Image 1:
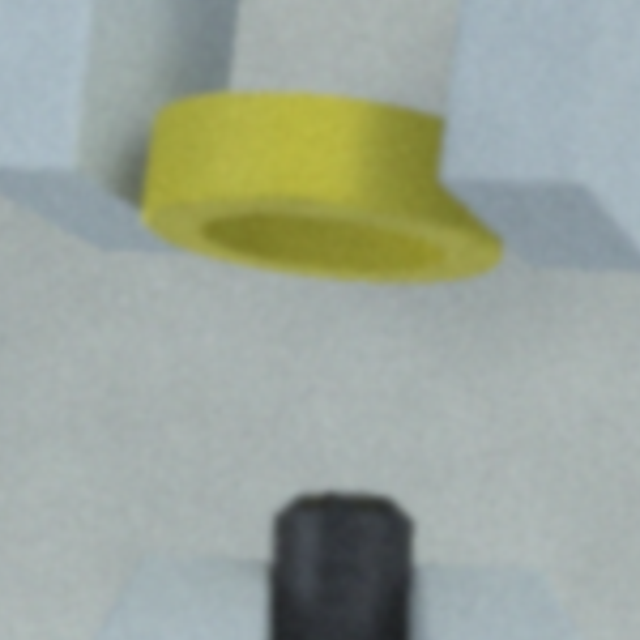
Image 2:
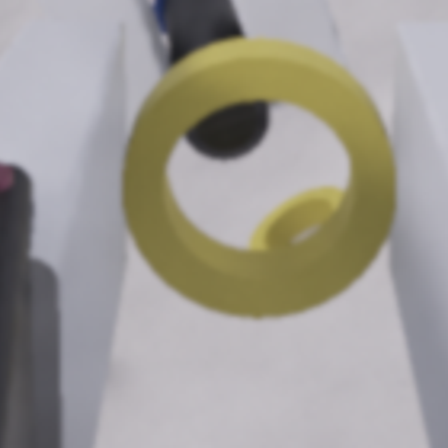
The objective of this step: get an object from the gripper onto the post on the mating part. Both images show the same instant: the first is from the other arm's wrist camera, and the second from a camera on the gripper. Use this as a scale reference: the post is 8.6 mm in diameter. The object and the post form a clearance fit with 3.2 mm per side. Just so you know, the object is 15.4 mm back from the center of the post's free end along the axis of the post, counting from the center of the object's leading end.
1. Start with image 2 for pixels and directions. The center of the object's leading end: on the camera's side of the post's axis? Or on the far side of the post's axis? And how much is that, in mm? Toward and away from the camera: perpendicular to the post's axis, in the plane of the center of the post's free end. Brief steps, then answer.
Image 2: leading end at (258,164), post at (226,121)
Image 1: leading end at (321,244), post at (344,498)
Let g be the gap along the axis, d the offset away from image 2's camera, and s the offset to the right in image 2
s ≈ 1.8 mm
In image 2 it looks 4.1 mm out along the axis: 0.32 g + 0.95 d - 0.02 s = 4.1
In image 1 it looks 15.4 mm out along the axis: 0.99 g - 0.12 d - 0.01 s = 15.4
Solving: g = 15.5 mm, d = -0.9 mm
Answer: 0.9 mm to the camera's side

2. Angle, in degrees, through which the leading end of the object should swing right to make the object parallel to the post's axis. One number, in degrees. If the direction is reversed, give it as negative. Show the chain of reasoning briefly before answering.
Leading end at (258,164)
10 mm back along its center line: (259,207)
If it were straight, that would be at (270,207)
The difference has a component of 10.3 px left
At about 12.93 px/mm, that's 10.3 / 12.93 = 0.8 mm
Its rear end leans asin(0.8 / 10) = 5° that way, so its leading end points right
Answer: -5
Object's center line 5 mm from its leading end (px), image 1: (330,164)
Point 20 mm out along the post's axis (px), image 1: (354,174)
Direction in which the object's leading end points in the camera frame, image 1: [-0.11, 0.99, -0.08]
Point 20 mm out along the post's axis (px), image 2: (244,197)
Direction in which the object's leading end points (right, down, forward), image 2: [0.02, -0.22, 0.97]
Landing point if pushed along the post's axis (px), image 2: (243,108)
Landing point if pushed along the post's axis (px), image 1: (313,495)

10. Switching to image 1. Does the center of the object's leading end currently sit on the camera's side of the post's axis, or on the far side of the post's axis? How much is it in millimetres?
0.6 mm to the camera's side
